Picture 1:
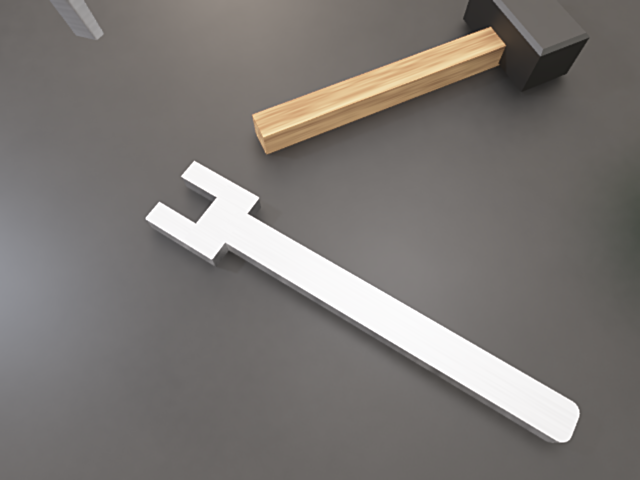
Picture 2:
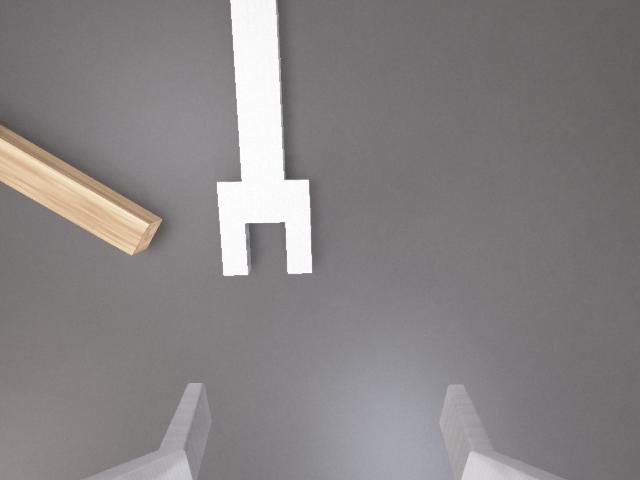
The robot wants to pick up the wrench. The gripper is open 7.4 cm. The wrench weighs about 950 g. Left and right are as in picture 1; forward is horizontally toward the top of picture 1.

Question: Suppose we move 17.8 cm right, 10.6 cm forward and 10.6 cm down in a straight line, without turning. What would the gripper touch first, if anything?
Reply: Nothing
